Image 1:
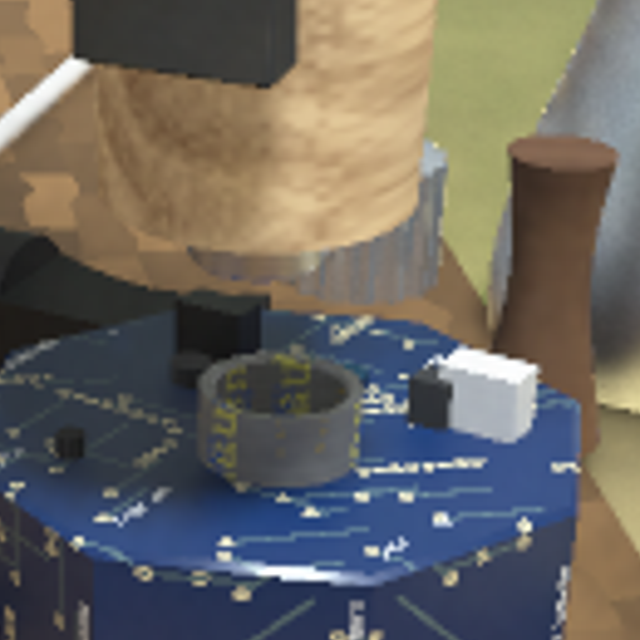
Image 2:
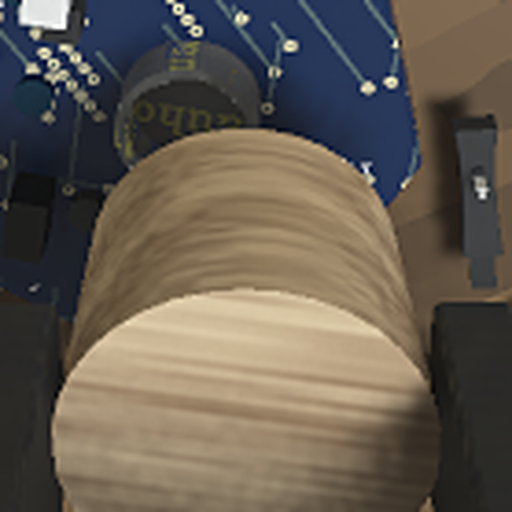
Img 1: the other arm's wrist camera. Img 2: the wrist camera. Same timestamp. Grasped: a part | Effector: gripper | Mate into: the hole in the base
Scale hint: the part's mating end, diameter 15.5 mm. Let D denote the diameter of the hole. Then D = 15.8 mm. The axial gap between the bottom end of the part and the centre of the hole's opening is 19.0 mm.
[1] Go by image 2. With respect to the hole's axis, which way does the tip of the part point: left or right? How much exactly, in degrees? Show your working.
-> Tip at [243, 222]
30 mm back along its center line: [245, 395]
If it were straight, that would be at [232, 395]
The difference has a component of 12.7 px right
At about 10.05 px/mm, that's 12.7 / 10.05 = 1.3 mm
Its rear end leans asin(1.3 / 30) = 2° that way, so its tip points left
So: Left, 2 deg

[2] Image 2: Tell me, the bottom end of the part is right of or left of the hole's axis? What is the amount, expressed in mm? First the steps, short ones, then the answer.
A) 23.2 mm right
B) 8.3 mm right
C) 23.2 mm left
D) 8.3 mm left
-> Tip at [243, 222], hole at [186, 134]
Gap along the axis ≈ 19.0 mm
Pushed straight in, it lands at [248, 140]
Its miss has a component of 62.3 px right
Scale that way ≈ 7.49 px/mm
Offset = 62.3 / 7.49 = 8.3 mm
So: B
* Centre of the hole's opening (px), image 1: [281, 385]
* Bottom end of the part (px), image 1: [256, 255]
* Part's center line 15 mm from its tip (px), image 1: [259, 125]
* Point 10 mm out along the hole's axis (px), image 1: [284, 306]
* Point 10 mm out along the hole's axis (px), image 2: [180, 175]
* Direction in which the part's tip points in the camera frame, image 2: [0.03, -0.40, 0.92]
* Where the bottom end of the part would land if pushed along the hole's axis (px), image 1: [250, 410]

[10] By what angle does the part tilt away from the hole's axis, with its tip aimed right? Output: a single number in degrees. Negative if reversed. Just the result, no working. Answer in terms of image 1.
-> +1
